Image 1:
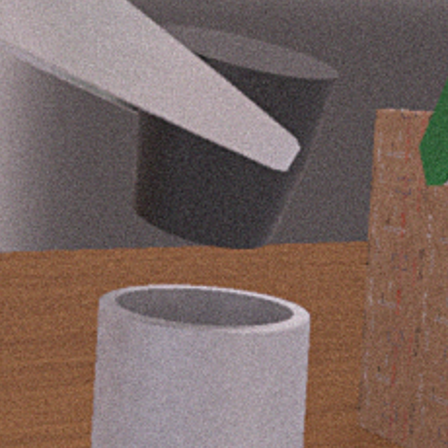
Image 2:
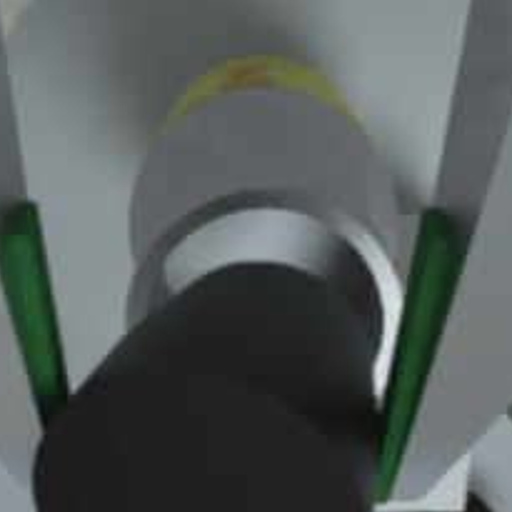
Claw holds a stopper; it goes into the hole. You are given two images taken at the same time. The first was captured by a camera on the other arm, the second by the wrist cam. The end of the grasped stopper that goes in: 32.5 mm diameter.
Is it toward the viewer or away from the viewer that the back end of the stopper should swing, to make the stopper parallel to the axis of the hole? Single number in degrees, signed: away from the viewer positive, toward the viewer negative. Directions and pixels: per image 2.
-8
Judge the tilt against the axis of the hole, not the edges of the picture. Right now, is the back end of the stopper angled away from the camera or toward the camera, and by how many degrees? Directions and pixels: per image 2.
Away from the camera, 8 degrees
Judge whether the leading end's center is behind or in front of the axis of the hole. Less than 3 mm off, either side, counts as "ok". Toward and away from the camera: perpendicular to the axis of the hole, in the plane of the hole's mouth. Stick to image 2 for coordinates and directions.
ok
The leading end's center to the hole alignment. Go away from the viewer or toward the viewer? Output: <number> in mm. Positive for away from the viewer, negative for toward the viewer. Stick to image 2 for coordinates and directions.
+1.5
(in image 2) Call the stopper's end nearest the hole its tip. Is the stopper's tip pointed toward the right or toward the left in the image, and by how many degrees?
Toward the right, 13°
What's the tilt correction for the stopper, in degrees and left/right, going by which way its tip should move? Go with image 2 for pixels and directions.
13° left
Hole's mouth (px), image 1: (203, 305)
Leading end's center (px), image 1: (200, 219)
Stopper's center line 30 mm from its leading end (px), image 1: (240, 67)
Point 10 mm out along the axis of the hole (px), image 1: (206, 252)
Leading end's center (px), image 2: (265, 359)
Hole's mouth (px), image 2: (264, 327)
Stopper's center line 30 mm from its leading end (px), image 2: (203, 502)
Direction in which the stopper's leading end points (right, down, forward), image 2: [0.25, -0.54, 0.81]
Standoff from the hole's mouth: 16.2 mm
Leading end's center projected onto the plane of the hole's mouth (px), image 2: (264, 318)
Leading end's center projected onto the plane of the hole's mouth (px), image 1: (196, 305)
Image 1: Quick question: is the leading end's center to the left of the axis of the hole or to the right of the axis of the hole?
Left
